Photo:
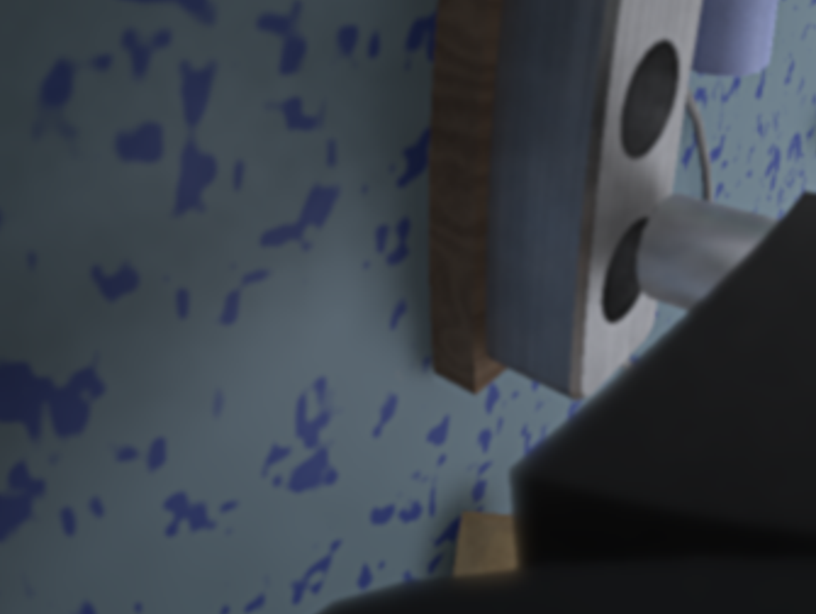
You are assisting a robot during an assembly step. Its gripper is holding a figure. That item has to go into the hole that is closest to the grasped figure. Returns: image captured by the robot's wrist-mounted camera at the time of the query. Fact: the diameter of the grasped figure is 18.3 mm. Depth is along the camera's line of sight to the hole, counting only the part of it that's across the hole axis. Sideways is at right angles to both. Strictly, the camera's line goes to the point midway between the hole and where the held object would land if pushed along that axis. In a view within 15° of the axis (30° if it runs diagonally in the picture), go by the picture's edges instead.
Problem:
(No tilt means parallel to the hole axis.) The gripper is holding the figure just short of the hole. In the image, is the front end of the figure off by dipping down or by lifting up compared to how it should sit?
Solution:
down
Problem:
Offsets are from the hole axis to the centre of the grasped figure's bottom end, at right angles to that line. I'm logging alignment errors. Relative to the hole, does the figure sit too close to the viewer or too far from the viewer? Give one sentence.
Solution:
It sits too far from the viewer.
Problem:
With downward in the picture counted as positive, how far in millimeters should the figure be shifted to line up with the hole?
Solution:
+6.0 mm
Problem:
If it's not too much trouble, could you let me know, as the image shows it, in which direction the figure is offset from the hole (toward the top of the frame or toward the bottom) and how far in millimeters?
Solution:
Toward the top of the frame, 6.0 mm
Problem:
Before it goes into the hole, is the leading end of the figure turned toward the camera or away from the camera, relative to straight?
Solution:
away
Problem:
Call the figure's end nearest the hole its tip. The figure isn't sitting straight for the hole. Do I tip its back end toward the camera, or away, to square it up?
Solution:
Away
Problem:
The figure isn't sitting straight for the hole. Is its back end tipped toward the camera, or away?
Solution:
Toward
